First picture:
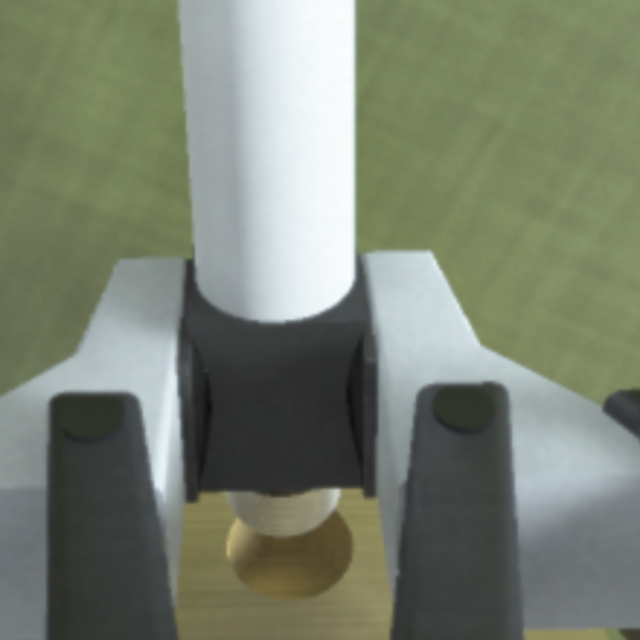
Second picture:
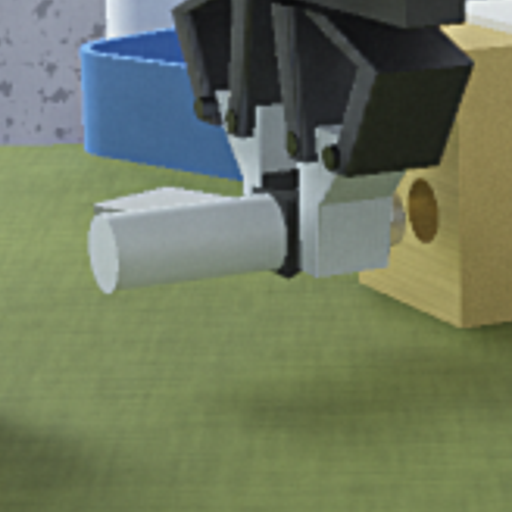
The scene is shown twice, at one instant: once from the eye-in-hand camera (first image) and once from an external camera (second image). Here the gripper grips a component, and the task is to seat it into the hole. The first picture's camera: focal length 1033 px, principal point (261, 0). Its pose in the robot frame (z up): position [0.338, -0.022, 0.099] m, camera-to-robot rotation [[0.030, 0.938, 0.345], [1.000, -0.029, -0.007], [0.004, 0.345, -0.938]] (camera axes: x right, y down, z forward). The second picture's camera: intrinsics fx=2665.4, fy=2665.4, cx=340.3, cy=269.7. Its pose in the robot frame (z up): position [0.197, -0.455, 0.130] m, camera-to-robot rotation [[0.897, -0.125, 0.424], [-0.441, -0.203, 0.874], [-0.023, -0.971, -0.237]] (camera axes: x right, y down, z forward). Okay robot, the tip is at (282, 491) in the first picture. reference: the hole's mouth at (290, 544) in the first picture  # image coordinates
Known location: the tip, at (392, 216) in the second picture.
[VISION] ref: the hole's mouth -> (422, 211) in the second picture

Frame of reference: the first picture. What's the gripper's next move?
Shift the component 0.6 mm to the right. Then push it straight in.
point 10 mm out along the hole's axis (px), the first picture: (288, 465)
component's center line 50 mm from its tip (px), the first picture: (266, 12)
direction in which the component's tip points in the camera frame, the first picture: [0.03, 0.94, 0.35]
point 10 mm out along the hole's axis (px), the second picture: (375, 217)
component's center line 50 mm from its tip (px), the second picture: (144, 248)
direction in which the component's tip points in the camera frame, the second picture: [0.90, -0.12, 0.43]
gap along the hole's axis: 6.7 mm
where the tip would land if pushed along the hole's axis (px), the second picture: (424, 212)
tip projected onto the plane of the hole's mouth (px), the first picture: (284, 543)
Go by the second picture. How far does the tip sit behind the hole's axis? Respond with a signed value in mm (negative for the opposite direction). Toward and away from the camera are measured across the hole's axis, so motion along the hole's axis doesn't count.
-0.5
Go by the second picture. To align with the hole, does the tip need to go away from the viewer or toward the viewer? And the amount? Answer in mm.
away, 0.5 mm
